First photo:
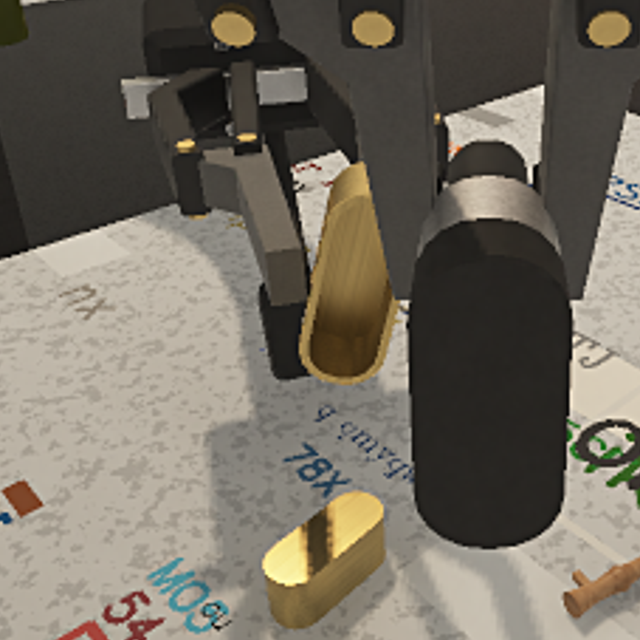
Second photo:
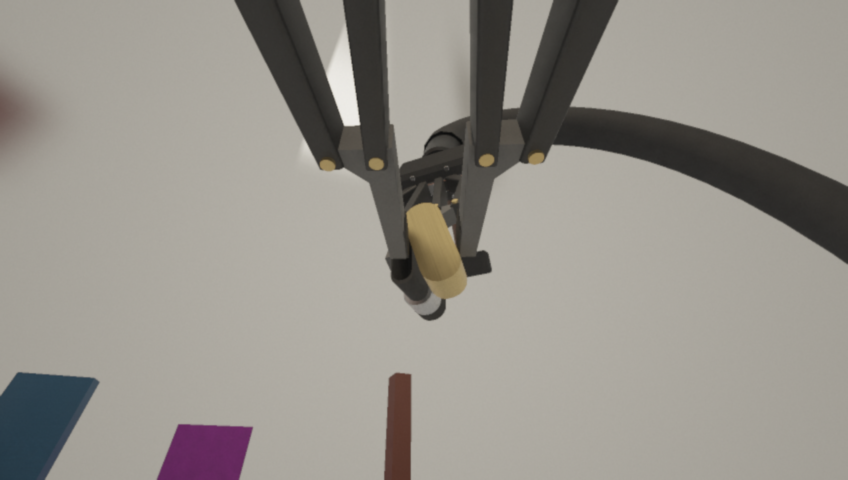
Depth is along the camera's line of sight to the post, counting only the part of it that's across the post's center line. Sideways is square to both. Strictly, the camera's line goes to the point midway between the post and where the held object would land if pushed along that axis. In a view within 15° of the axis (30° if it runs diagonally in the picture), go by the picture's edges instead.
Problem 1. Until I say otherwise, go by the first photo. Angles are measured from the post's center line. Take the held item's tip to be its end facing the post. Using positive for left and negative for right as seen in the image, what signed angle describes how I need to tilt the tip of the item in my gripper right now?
5°

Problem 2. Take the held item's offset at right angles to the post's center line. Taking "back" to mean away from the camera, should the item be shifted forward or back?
forward

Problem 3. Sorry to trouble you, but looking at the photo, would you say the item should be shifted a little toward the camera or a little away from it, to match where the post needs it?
toward

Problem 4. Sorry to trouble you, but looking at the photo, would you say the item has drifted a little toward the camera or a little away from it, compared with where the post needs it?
away

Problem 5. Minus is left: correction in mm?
23.2 mm

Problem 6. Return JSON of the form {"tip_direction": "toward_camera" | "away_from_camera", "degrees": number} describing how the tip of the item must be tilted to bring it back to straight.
{"tip_direction": "away_from_camera", "degrees": 2}
